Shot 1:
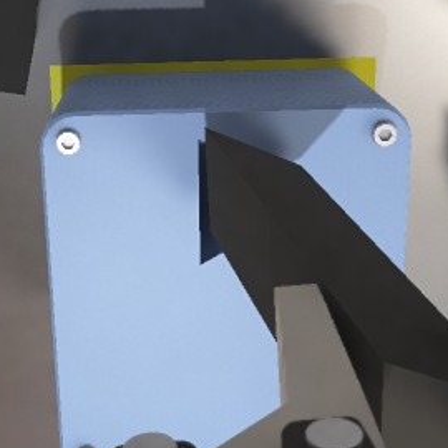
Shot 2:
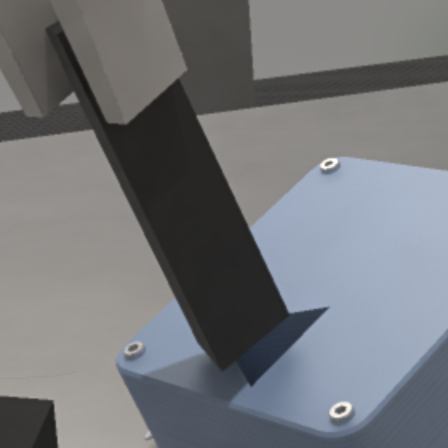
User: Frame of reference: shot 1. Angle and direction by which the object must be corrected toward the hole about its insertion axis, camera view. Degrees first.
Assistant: 3° clockwise
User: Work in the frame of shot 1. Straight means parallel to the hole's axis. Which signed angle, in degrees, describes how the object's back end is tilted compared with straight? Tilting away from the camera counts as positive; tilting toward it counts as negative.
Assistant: +10°
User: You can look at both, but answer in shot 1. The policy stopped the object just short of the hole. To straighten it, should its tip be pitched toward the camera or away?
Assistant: Its tip should be pitched away from the camera.
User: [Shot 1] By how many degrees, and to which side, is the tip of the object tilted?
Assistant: 10° to the left
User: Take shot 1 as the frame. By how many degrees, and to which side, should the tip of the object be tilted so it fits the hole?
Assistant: 10° to the right
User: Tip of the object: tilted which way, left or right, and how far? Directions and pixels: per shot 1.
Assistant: 10° to the left
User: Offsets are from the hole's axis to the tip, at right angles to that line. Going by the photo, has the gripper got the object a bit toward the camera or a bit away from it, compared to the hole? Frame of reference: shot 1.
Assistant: A bit toward the camera, 7 mm.
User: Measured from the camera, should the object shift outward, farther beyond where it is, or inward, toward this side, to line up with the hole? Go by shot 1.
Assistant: Outward
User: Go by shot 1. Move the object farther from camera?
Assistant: Yes
